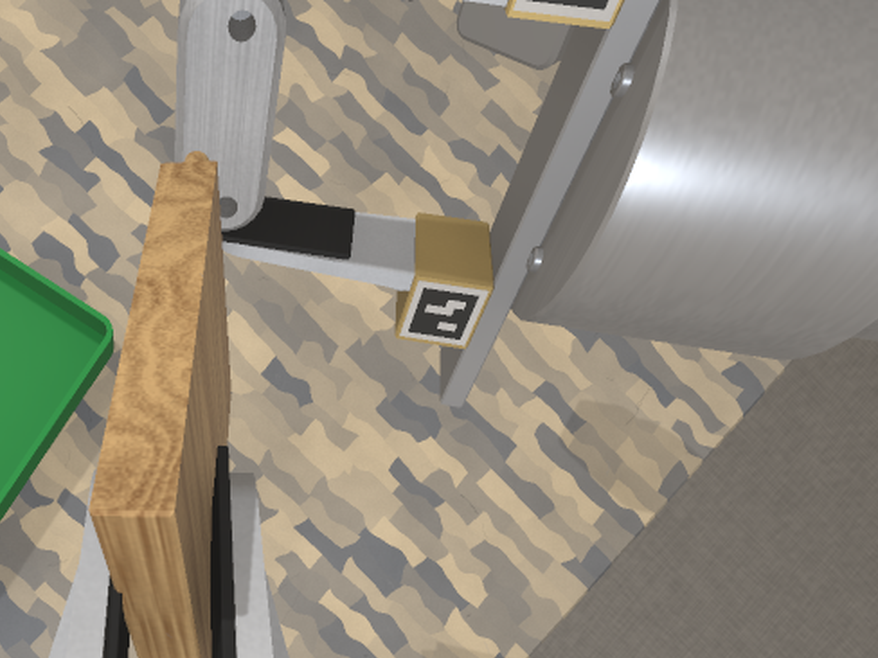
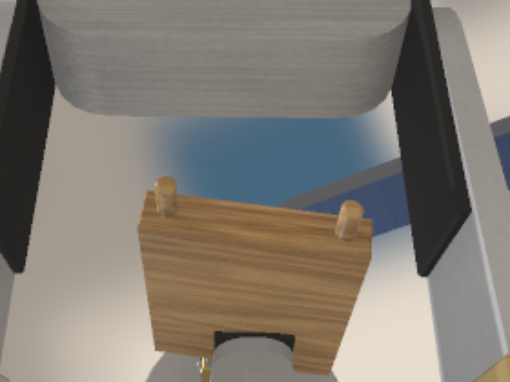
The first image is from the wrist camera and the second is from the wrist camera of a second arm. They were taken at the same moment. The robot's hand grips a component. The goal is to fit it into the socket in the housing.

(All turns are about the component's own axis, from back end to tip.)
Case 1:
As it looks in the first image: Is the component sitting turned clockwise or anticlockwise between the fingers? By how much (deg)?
anticlockwise, 7 degrees

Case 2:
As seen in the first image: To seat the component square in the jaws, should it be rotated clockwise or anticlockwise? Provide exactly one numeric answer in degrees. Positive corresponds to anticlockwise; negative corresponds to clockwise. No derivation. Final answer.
-7

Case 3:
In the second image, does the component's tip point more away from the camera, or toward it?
toward

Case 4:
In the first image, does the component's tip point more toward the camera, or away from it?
away

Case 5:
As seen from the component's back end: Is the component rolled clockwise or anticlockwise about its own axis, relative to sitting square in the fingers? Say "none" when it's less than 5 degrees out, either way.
anticlockwise
